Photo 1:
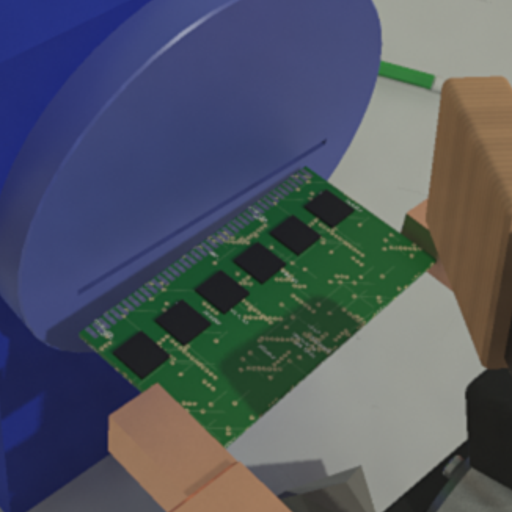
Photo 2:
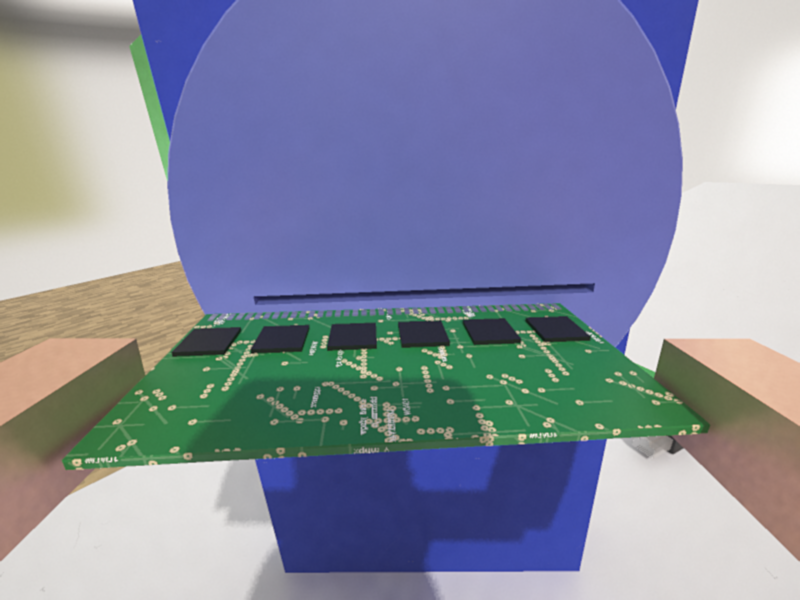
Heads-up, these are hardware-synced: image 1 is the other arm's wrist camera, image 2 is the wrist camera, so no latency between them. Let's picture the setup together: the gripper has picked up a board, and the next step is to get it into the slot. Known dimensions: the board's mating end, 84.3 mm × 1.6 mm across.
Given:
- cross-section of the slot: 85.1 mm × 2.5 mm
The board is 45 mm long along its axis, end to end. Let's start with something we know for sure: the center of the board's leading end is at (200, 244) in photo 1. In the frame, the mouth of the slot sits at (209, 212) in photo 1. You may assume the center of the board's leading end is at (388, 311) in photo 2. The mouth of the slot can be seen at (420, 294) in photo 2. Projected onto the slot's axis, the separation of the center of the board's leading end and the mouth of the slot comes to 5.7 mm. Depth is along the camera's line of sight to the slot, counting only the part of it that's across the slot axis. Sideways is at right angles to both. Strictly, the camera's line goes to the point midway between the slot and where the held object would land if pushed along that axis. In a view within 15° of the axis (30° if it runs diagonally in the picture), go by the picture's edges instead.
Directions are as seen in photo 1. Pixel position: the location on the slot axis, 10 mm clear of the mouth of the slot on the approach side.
(234, 237)

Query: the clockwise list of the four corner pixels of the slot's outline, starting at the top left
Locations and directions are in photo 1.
(81, 287), (323, 140), (322, 146), (81, 293)

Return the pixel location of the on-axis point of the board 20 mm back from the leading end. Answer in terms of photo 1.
(258, 290)

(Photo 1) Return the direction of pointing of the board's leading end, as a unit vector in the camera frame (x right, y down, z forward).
[-0.71, -0.55, 0.44]

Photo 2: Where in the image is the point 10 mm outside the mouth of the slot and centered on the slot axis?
(421, 311)

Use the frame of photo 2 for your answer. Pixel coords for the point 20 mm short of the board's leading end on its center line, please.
(394, 352)

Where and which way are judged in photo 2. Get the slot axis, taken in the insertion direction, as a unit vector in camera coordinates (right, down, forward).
[0.03, -0.39, 0.92]

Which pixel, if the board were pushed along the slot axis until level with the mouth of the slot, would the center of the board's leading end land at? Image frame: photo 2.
(390, 301)

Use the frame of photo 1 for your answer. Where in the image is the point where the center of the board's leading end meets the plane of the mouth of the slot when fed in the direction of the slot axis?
(185, 230)

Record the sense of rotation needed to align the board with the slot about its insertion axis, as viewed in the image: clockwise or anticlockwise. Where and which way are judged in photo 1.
anticlockwise

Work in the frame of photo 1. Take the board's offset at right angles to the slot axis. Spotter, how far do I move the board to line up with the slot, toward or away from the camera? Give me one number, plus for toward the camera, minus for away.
-2 mm

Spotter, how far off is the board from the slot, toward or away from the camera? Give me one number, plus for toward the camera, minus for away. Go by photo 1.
+2 mm

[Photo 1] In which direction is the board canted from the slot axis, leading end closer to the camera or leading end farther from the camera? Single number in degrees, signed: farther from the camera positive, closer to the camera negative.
-2

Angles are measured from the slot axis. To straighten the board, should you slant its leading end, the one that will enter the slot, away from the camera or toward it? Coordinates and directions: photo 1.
away

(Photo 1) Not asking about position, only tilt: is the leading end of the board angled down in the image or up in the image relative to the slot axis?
Down

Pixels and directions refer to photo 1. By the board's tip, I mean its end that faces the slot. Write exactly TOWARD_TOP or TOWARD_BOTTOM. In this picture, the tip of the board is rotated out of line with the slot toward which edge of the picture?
TOWARD_BOTTOM

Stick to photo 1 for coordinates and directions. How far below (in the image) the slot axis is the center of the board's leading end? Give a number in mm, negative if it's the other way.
8

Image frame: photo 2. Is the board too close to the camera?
No.
